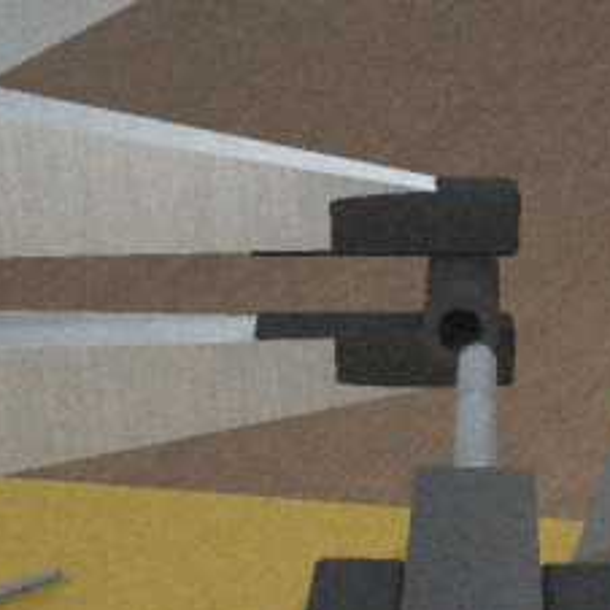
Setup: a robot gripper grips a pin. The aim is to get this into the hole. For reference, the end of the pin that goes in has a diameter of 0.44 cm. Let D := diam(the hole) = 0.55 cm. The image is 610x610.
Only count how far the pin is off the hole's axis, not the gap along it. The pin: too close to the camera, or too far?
Too far
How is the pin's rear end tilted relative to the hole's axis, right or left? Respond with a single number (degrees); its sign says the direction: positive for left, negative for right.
0
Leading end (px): (477, 362)
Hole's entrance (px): (460, 330)
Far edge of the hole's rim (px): (459, 352)
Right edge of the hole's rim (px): (483, 331)
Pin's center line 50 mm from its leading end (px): (472, 583)
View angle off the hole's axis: 21 deg
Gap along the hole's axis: 5 mm
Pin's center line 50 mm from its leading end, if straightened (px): (472, 583)
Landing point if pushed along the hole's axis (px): (477, 345)
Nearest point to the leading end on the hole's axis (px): (459, 347)
